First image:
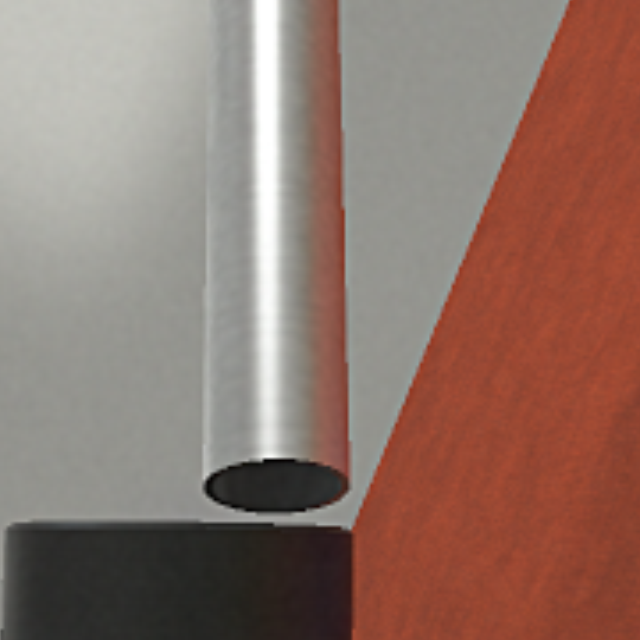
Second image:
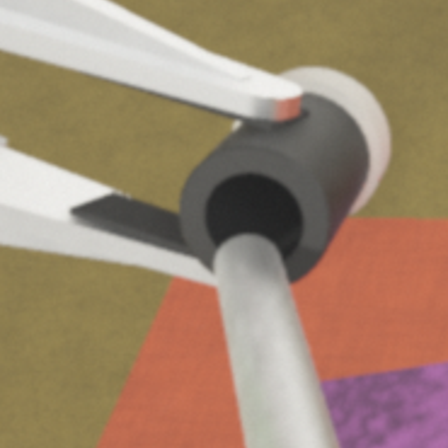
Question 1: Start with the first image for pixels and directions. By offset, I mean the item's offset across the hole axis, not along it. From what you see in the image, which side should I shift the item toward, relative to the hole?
The left
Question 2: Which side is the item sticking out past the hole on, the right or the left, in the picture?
right
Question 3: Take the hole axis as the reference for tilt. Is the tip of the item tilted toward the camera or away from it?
toward
